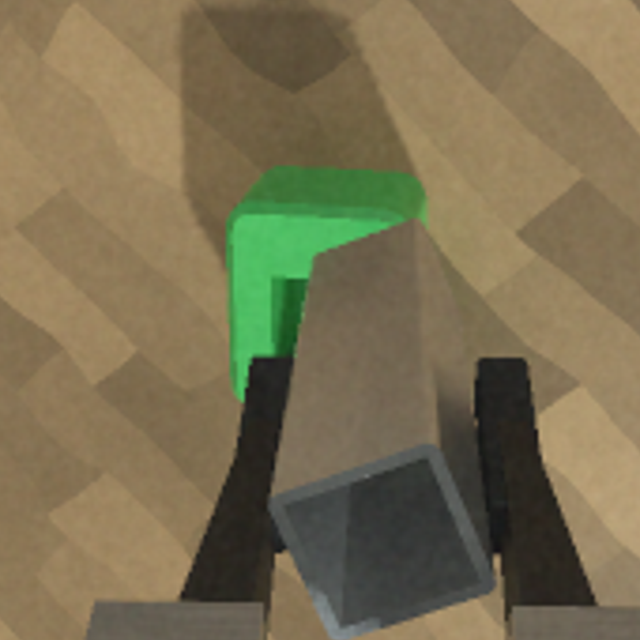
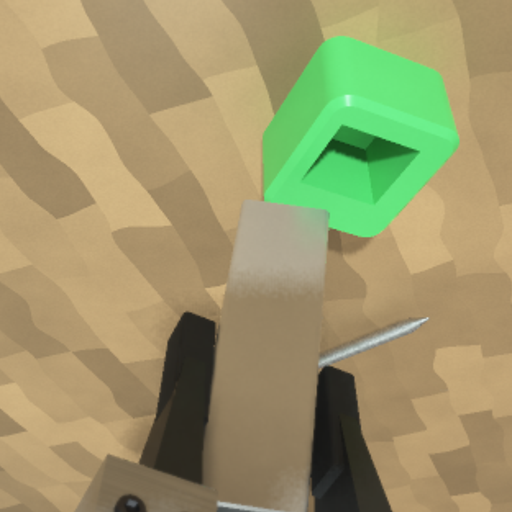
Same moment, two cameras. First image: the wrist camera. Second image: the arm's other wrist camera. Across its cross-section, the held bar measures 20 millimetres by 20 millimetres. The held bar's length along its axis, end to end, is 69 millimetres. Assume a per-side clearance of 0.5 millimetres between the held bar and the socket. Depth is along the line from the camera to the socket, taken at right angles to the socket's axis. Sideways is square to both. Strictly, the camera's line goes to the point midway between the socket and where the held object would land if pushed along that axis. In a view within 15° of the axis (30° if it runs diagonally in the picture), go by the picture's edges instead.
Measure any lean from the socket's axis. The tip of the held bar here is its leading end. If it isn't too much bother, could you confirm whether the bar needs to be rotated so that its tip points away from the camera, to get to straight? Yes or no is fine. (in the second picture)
No
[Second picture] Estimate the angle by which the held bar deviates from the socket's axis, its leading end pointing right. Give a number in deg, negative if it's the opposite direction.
7
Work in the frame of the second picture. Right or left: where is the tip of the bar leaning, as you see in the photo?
right
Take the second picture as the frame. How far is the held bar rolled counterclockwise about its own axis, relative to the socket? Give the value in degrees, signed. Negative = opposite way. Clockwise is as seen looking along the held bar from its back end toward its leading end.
22
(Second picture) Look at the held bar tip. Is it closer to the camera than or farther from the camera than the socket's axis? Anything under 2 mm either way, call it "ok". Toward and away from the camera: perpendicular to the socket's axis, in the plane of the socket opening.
Farther
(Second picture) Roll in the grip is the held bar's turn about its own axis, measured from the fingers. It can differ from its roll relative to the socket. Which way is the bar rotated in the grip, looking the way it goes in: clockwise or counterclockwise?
counterclockwise
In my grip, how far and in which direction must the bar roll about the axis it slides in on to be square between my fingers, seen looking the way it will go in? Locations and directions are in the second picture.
22° clockwise
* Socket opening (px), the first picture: [326, 333]
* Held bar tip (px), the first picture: [386, 288]
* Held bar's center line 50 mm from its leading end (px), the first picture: [384, 449]
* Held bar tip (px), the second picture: [282, 234]
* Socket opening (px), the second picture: [358, 167]
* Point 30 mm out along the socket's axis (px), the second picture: [373, 268]
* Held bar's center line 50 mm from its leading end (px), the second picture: [256, 428]
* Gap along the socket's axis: 13.4 mm
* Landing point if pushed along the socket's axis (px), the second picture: [280, 192]
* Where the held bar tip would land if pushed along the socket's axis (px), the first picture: [397, 258]
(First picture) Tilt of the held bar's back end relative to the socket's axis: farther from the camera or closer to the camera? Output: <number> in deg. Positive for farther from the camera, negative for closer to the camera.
-3
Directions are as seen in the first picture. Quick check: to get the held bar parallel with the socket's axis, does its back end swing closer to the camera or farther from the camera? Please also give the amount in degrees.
Farther, 3°
